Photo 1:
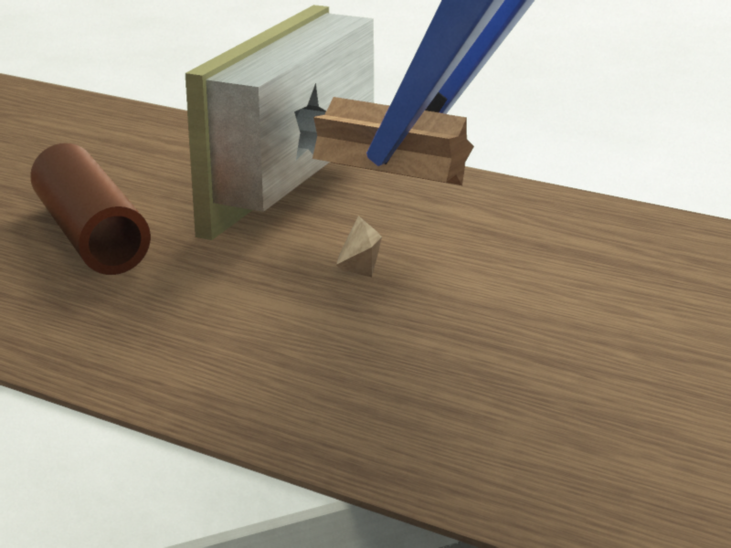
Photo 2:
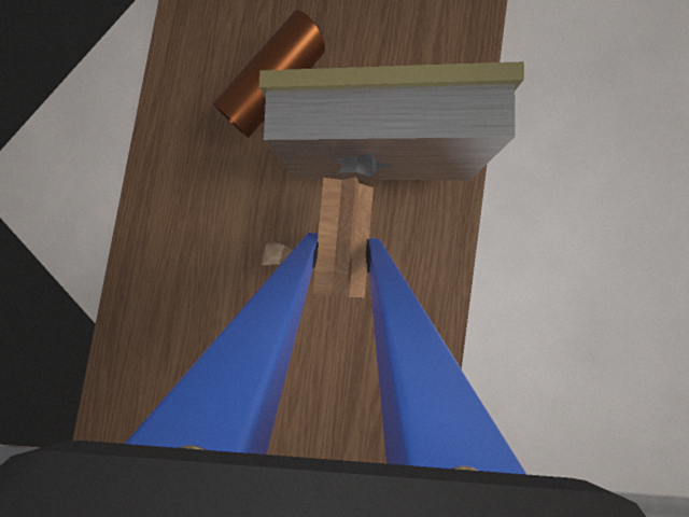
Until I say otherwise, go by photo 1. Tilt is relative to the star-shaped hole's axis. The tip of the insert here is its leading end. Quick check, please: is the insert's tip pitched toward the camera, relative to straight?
No

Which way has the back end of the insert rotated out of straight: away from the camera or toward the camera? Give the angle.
Toward the camera, 3°

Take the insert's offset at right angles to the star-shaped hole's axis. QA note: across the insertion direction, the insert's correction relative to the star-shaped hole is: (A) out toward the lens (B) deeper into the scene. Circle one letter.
B

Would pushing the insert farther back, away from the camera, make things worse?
No

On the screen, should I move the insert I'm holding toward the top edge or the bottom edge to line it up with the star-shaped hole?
top

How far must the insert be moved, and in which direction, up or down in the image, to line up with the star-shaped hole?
1.8 mm up

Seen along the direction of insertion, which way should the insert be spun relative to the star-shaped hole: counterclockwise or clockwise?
It should be spun counterclockwise.

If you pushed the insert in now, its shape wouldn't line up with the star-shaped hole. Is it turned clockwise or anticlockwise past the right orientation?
It's turned clockwise past it.
